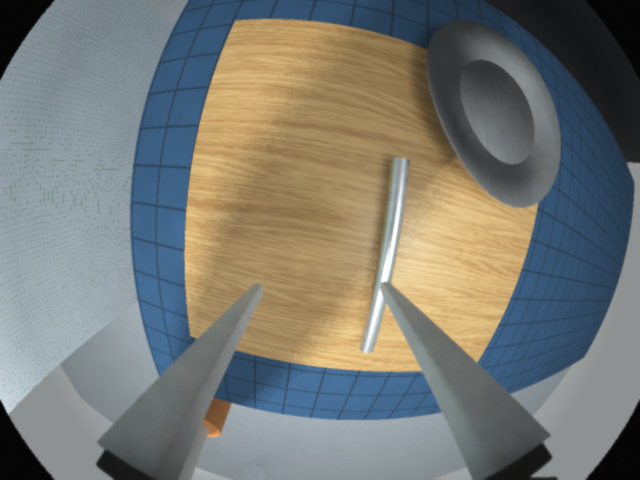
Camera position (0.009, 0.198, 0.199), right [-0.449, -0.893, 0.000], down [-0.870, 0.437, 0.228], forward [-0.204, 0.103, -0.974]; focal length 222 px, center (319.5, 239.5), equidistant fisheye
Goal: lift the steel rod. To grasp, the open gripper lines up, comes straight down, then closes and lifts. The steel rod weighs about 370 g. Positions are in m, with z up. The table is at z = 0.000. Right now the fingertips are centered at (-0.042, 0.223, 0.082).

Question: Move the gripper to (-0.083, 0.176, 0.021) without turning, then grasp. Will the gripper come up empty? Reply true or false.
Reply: true

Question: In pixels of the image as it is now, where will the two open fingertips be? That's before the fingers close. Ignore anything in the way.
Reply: (350, 274) and (424, 271)

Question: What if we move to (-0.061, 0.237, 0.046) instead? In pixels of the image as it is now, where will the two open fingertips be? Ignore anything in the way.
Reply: (270, 295) and (360, 294)

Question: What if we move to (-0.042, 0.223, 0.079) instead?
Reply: (263, 286) and (379, 284)

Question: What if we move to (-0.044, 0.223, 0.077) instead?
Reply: (266, 288) and (379, 286)

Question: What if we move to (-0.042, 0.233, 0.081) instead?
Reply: (249, 294) and (365, 293)
